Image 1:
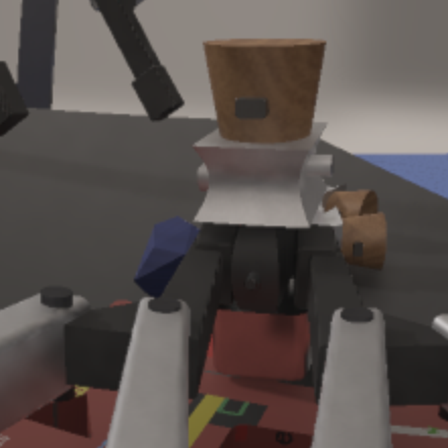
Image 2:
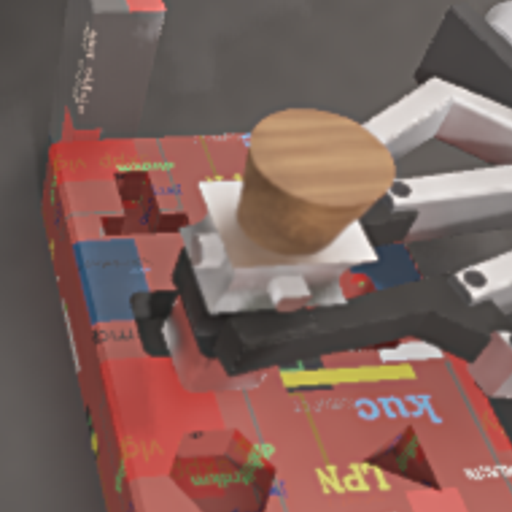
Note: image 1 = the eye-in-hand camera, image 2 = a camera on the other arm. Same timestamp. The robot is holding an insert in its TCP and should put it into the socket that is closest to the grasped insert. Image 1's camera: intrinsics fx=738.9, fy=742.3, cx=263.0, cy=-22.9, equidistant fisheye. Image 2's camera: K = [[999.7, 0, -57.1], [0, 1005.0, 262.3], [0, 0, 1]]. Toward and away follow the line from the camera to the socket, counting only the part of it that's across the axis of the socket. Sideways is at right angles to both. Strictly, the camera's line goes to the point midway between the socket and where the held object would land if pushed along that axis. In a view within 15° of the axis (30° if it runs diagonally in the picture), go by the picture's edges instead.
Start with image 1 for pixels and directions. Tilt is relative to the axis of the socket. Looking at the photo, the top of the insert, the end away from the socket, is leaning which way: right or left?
left

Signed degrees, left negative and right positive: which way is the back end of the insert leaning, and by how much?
-4°

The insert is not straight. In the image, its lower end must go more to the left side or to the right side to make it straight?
left

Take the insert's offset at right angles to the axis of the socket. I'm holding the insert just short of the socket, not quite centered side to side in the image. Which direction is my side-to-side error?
Leftward.

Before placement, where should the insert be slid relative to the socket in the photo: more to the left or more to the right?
It should be slid more to the right.

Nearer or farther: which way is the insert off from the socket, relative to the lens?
Nearer

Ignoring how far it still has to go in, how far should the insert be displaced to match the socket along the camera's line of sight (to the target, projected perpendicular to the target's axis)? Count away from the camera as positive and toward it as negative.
+2.1 mm

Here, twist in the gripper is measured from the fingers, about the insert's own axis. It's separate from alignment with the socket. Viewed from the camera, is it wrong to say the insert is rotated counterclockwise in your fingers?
Yes

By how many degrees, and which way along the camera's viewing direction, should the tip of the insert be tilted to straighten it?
3° toward the camera

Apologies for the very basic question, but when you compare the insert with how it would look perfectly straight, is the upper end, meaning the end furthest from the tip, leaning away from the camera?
No

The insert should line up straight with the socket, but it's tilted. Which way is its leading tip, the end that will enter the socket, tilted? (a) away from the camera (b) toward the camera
a
